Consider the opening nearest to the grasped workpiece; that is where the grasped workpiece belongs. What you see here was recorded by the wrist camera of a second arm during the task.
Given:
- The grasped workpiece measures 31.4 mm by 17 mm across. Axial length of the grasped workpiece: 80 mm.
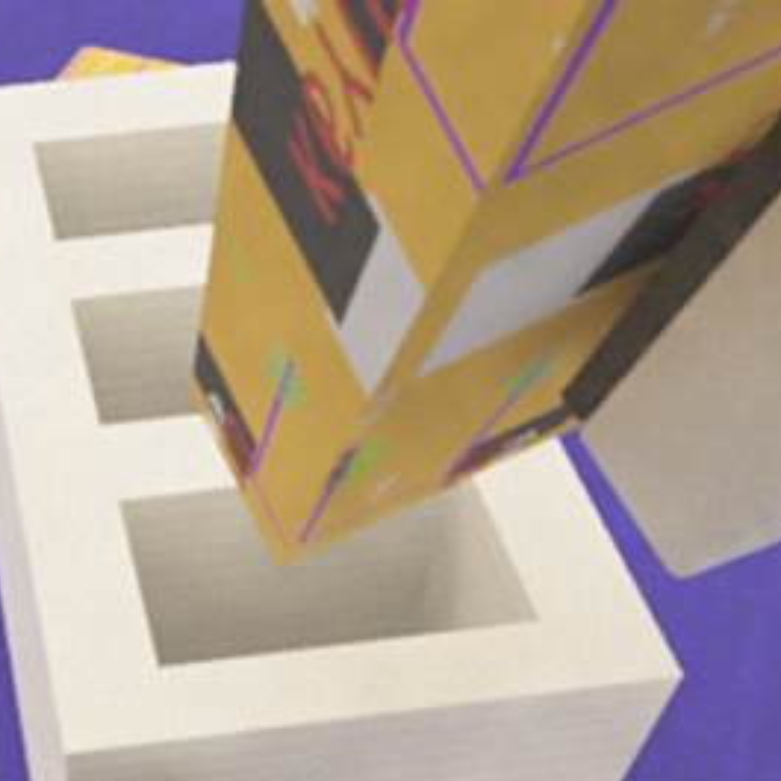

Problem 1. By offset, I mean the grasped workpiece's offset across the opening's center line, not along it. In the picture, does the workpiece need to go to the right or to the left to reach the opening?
It needs to go to the left.
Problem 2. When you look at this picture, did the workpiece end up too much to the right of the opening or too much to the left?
right
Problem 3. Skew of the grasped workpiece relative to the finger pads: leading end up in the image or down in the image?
up
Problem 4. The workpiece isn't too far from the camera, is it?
No, it isn't.
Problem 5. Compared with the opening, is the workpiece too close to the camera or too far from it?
Too close
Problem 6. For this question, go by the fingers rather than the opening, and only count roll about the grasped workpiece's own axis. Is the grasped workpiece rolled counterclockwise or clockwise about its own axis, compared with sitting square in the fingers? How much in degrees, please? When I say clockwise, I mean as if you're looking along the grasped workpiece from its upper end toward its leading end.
0 deg
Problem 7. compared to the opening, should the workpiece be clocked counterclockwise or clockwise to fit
clockwise
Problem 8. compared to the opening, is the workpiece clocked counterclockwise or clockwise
counterclockwise
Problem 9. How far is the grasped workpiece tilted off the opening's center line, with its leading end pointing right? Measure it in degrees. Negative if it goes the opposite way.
-6
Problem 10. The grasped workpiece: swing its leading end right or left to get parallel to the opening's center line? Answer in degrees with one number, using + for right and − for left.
6
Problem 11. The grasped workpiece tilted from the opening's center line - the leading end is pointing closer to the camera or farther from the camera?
farther
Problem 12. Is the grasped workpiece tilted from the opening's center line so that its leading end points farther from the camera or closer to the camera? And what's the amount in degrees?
30 deg farther
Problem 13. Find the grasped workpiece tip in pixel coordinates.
[403, 398]
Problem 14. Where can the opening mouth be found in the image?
[319, 557]
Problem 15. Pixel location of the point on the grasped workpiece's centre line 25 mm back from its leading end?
[477, 277]
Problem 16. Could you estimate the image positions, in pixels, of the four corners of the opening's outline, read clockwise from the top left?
[117, 499], [464, 458], [541, 621], [157, 668]
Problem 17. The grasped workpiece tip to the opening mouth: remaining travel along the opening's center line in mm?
23.2 mm
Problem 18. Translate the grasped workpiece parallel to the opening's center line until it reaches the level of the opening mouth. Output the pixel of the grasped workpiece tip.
[358, 581]
